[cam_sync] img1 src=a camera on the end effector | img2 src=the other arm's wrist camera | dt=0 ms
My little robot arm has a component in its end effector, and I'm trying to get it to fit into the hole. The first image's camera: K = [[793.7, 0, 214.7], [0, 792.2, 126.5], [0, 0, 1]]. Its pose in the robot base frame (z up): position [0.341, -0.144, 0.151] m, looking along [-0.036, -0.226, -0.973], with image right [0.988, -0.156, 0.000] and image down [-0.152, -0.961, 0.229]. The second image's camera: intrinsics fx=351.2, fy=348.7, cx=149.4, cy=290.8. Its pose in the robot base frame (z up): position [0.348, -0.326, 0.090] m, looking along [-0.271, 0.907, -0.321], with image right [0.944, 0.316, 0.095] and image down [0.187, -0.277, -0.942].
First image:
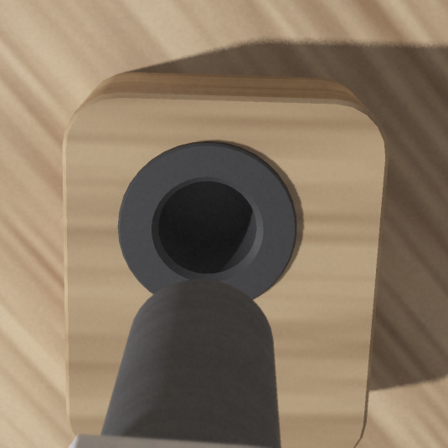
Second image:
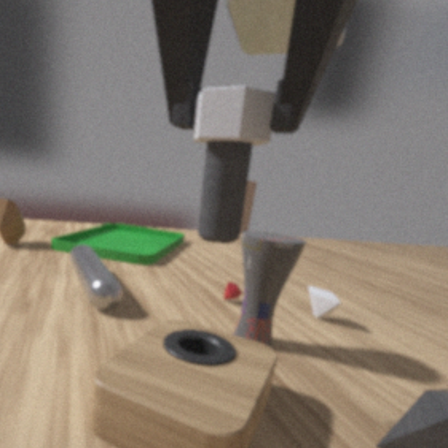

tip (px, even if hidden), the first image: (201, 337)
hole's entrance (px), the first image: (207, 230)
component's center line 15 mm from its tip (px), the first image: (193, 415)
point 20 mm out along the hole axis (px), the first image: (206, 279)
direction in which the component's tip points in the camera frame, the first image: [0.03, -0.24, 0.97]
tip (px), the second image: (217, 240)
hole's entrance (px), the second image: (199, 344)
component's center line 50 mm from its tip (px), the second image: (235, 97)
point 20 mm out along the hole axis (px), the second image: (206, 300)
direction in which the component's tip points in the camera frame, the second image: [-0.06, 0.95, 0.32]
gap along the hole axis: 44 mm
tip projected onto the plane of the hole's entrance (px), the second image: (201, 341)
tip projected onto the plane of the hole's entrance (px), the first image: (206, 209)

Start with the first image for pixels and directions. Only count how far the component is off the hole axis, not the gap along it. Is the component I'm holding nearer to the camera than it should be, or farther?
It's nearer than it should be.

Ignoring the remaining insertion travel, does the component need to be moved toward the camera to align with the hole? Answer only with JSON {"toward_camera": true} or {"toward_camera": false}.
{"toward_camera": false}

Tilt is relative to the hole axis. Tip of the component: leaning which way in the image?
Right

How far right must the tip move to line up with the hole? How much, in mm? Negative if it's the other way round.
0

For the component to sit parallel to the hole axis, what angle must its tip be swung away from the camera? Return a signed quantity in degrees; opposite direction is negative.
1.0
